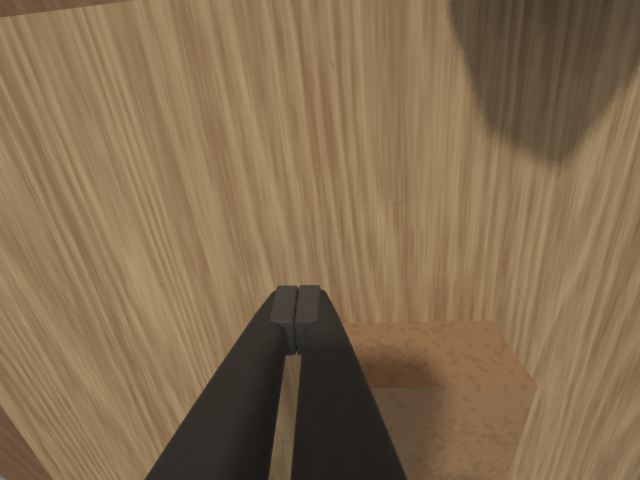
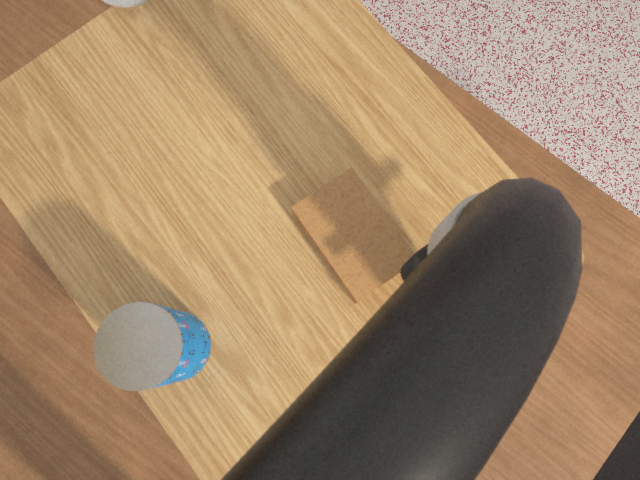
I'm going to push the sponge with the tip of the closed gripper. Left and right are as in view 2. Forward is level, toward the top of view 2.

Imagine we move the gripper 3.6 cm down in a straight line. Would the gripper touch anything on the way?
Yes.
